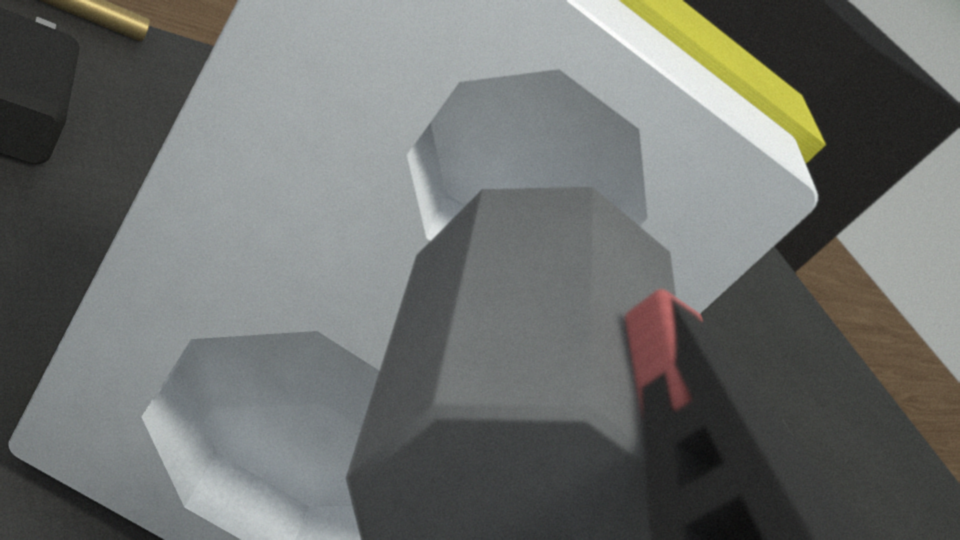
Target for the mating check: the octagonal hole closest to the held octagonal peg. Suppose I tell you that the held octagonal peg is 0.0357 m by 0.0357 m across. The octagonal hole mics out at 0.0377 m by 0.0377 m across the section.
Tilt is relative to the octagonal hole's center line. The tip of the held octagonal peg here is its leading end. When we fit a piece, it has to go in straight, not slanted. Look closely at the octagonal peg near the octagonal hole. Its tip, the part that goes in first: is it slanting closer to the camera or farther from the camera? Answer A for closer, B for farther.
A

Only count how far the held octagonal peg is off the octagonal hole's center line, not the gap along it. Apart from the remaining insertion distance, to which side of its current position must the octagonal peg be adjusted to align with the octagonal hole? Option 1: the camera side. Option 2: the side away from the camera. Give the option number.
1

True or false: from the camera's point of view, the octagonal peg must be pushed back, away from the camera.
False

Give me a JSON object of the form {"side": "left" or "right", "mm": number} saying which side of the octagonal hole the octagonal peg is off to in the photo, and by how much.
{"side": "right", "mm": 6}

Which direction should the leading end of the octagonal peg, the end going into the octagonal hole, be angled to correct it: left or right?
right

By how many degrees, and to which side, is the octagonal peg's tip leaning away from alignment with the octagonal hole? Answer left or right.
3 degrees, left
